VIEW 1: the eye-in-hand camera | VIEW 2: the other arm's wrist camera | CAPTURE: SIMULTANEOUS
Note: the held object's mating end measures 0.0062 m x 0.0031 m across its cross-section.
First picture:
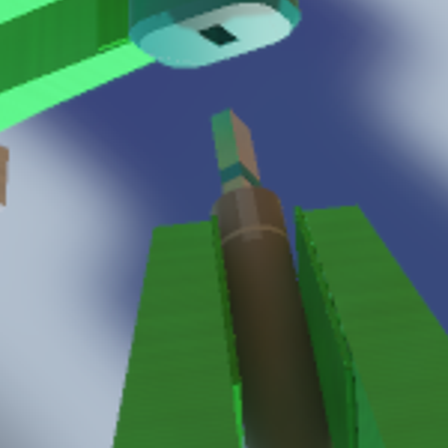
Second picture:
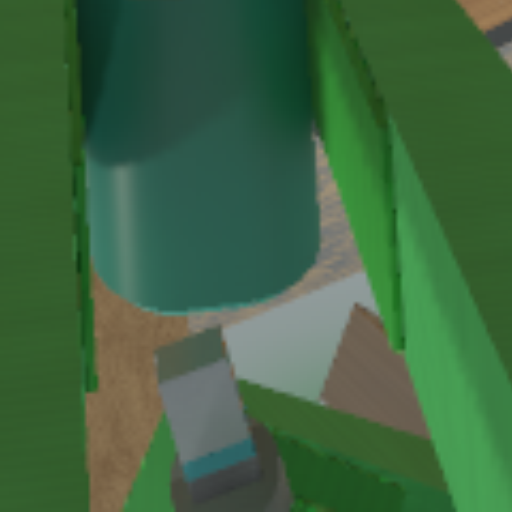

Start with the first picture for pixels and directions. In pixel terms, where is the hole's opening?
(218, 35)
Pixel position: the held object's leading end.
(230, 122)
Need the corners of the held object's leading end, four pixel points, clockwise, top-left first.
(210, 116), (229, 107), (249, 128), (231, 137)
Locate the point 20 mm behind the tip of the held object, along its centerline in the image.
(256, 265)
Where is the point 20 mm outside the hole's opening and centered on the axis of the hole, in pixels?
(231, 177)
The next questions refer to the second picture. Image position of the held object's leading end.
(189, 353)
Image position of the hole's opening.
(197, 200)
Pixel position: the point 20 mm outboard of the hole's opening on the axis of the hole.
(212, 442)
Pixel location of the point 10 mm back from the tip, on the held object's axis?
(217, 447)
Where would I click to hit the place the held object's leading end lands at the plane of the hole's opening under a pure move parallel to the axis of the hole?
(180, 204)
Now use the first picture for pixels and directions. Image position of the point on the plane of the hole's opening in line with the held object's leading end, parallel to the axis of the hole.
(222, 39)
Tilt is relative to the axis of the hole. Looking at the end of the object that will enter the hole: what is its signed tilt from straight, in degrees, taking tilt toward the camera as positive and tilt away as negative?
-16°
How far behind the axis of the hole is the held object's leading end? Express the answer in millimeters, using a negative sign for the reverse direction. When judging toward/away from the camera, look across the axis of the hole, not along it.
1.5
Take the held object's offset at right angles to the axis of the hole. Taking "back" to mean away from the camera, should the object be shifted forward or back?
forward
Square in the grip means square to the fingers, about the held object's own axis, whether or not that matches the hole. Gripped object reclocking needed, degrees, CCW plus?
-28°
